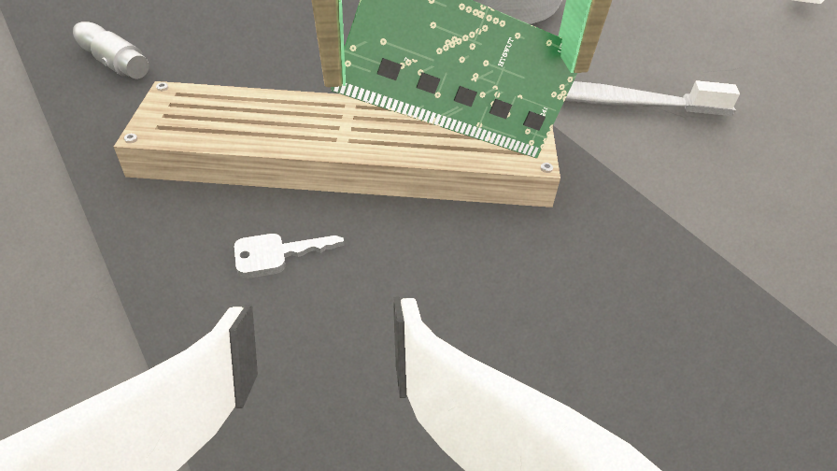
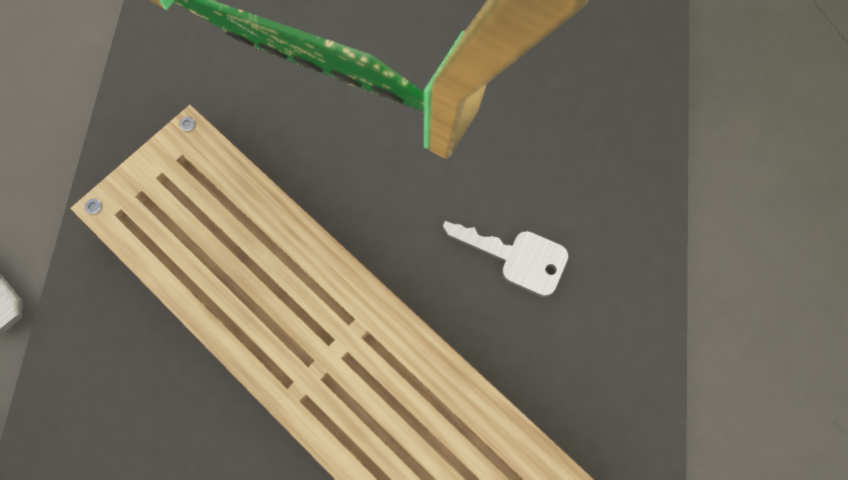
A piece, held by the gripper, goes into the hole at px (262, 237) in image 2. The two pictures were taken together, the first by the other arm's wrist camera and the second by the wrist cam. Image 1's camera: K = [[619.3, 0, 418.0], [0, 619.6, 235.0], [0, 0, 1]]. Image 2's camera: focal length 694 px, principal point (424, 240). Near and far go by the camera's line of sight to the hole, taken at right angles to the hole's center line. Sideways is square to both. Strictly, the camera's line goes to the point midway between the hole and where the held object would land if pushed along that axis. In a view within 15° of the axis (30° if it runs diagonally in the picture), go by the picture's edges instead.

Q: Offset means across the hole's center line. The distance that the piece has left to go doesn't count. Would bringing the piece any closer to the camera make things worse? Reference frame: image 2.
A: No
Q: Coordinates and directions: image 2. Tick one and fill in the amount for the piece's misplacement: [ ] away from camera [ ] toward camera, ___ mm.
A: Away from camera, 16 mm
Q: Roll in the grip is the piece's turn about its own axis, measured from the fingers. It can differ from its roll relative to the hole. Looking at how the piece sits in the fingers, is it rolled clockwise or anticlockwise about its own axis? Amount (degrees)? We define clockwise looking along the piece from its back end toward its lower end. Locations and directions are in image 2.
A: anticlockwise, 4 degrees
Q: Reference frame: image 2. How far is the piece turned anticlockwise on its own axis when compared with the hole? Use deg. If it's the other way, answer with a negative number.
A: +13
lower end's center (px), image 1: (440, 126)
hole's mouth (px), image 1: (438, 147)
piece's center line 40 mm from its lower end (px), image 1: (487, 11)
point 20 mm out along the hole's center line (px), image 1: (442, 109)
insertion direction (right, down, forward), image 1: [-0.05, 0.69, 0.72]
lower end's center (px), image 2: (348, 81)
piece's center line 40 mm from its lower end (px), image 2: (244, 16)
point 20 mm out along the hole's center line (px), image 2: (247, 217)
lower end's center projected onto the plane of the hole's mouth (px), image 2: (361, 147)
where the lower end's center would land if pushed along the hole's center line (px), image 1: (432, 216)
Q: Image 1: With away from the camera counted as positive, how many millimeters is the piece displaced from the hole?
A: -44 mm
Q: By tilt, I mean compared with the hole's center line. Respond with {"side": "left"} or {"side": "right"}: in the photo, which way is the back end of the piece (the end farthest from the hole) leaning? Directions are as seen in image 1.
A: {"side": "right"}
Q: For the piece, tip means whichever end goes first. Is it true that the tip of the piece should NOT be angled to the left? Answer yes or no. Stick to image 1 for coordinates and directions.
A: yes
